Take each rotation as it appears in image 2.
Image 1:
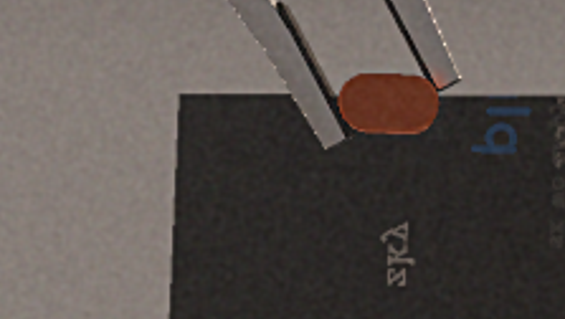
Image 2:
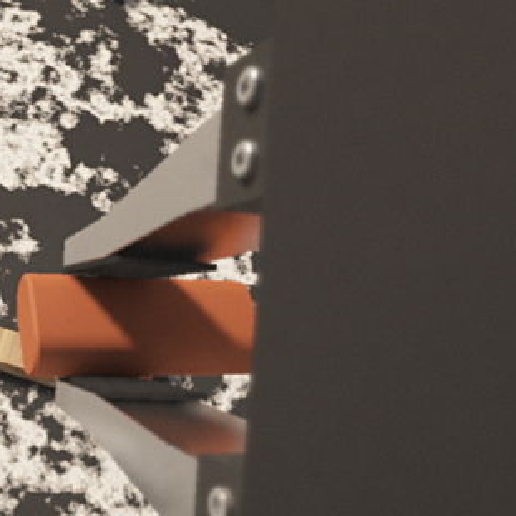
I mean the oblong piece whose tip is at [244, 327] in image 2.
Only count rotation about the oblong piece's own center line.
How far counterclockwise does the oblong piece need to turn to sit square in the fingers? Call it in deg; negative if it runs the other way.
-30
